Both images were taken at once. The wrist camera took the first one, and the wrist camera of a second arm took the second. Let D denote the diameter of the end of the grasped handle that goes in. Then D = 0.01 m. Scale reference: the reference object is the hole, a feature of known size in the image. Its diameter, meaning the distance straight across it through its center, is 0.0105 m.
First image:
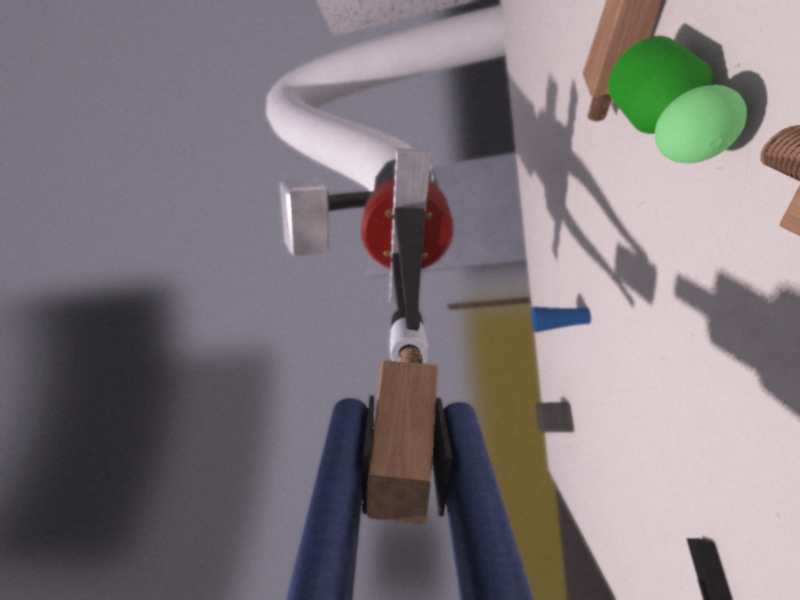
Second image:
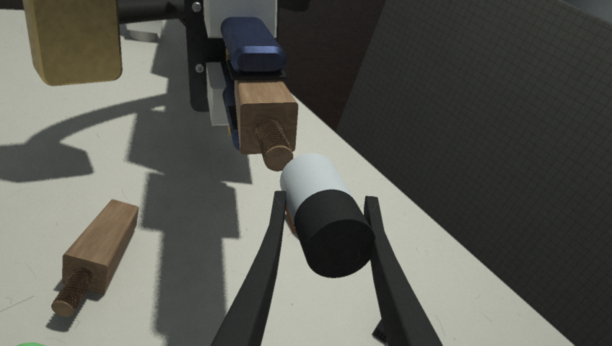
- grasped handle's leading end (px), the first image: [411, 357]
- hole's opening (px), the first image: [409, 354]
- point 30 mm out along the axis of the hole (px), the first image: [412, 395]
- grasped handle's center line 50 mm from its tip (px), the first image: [402, 447]
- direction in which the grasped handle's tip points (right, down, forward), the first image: [0.08, -0.37, 0.93]
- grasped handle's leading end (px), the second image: [279, 159]
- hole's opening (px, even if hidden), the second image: [308, 178]
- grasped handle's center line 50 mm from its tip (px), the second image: [257, 94]
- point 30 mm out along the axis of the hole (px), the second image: [289, 137]
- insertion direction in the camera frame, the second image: [0.22, 0.47, -0.85]
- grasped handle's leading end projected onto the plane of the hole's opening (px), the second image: [286, 179]
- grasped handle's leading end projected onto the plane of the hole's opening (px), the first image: [409, 341]
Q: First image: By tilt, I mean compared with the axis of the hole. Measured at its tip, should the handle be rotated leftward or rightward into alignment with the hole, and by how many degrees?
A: Leftward, 5°
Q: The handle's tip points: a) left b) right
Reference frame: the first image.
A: b
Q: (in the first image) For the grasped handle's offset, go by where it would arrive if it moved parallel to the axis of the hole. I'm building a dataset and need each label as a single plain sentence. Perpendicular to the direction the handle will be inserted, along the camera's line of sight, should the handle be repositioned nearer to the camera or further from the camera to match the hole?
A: It should be repositioned further from the camera.
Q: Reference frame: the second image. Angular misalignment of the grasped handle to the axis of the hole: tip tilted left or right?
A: left
